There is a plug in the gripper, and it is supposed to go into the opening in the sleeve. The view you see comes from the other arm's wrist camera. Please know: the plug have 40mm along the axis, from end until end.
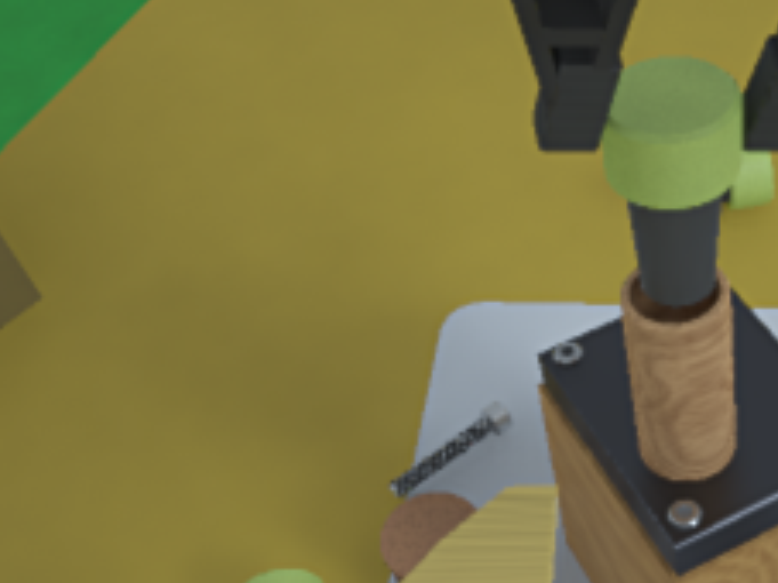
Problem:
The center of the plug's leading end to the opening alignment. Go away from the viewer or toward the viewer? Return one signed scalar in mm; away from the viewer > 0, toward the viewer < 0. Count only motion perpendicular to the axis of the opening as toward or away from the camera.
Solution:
-1

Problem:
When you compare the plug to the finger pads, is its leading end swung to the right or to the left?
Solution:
Right

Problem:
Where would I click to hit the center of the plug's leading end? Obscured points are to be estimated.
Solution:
(678, 280)

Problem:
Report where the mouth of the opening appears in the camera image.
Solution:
(674, 290)

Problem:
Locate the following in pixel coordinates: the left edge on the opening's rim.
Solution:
(628, 295)

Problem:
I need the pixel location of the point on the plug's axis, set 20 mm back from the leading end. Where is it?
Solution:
(673, 193)

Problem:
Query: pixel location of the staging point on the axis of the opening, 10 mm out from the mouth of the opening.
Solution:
(671, 249)

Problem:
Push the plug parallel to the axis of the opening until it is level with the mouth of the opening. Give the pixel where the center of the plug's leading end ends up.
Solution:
(678, 285)

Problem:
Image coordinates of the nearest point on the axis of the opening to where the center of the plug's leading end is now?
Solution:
(674, 285)

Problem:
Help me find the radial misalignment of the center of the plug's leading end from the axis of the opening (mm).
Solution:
2 mm
